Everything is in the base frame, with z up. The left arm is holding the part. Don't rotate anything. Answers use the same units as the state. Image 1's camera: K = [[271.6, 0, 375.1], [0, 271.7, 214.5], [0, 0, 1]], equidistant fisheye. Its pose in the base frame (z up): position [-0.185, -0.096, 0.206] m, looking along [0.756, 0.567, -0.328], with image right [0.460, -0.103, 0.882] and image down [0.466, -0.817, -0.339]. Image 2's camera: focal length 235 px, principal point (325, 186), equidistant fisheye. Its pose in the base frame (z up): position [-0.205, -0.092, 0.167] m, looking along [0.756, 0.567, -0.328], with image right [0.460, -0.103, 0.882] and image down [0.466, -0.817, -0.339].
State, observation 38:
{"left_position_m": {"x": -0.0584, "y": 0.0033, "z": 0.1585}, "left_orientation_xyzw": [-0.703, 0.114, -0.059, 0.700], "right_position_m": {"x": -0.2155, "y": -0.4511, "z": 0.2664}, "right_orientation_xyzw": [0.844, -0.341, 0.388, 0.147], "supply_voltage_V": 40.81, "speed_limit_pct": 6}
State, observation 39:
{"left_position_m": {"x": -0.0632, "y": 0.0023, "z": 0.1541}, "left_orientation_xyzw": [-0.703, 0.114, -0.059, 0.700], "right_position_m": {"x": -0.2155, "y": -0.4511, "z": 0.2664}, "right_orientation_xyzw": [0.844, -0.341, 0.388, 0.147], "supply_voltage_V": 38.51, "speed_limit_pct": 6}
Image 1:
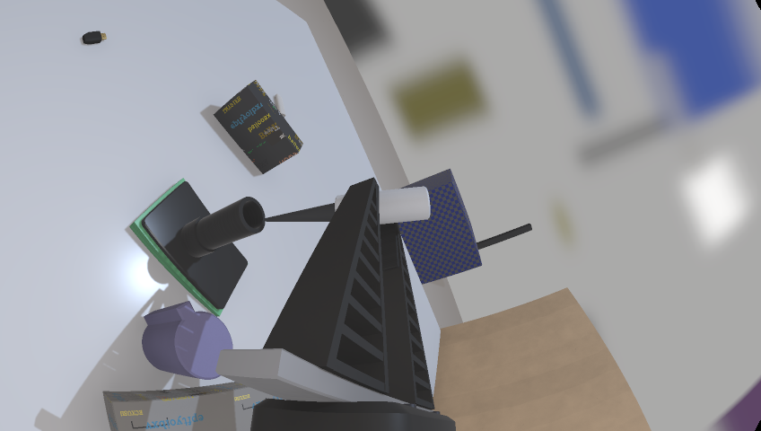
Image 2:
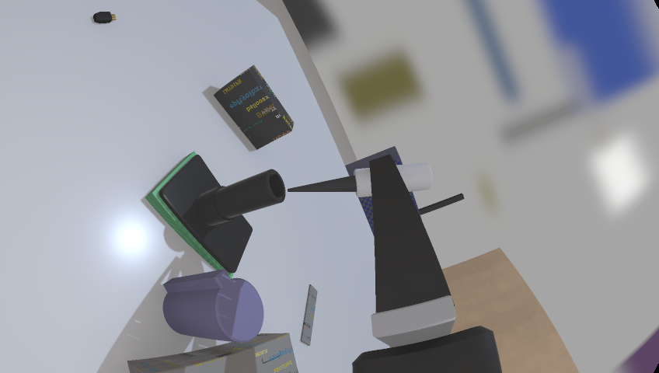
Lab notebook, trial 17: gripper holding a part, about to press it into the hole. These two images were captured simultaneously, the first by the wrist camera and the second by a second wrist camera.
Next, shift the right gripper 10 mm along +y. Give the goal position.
{"x": -0.2155, "y": -0.4411, "z": 0.2664}
